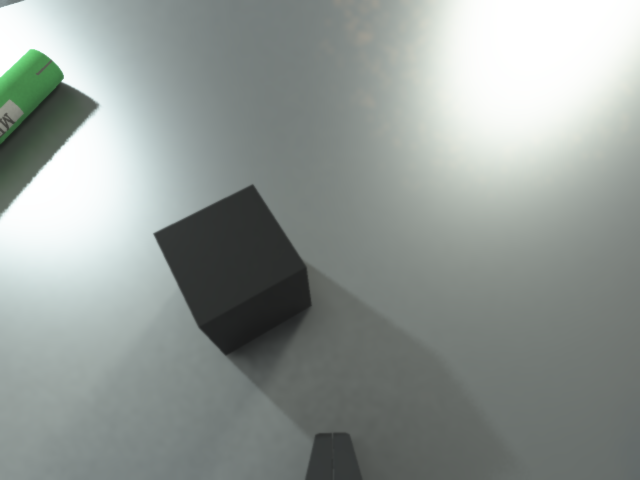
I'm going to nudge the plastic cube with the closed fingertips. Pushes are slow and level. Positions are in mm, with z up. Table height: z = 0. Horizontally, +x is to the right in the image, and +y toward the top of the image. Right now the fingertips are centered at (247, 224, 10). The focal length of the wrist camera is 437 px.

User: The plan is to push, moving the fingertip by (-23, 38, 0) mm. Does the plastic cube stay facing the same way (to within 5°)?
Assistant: Yes.

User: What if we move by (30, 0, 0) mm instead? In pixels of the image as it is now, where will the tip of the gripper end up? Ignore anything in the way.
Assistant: (446, 444)

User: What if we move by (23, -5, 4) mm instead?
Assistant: (425, 467)

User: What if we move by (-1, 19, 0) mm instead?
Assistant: (327, 370)
